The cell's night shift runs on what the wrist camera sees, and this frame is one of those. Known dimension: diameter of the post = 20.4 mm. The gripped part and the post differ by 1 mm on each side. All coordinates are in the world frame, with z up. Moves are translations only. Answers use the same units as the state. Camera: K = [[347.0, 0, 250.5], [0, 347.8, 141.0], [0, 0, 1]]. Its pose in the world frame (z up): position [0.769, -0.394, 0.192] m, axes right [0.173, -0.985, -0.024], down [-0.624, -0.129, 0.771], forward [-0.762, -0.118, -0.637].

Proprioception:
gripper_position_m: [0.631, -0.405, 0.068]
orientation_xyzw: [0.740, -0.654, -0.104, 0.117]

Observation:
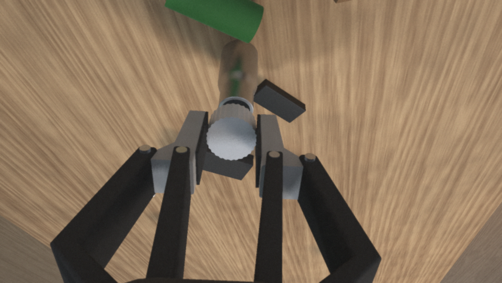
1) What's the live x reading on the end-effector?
0.631
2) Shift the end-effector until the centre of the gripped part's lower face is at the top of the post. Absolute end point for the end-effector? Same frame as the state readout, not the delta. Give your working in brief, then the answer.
Now at [0.631, -0.405, 0.068]
Move by [-0.001, -0.001, -0.012]
x: 0.631 - 0.001 = 0.630
y: -0.405 - 0.001 = -0.406
z: 0.068 - 0.012 = 0.056
=> [0.630, -0.406, 0.056]
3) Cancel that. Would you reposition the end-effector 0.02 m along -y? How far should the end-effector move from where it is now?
[0.000, -0.020, 0.000]
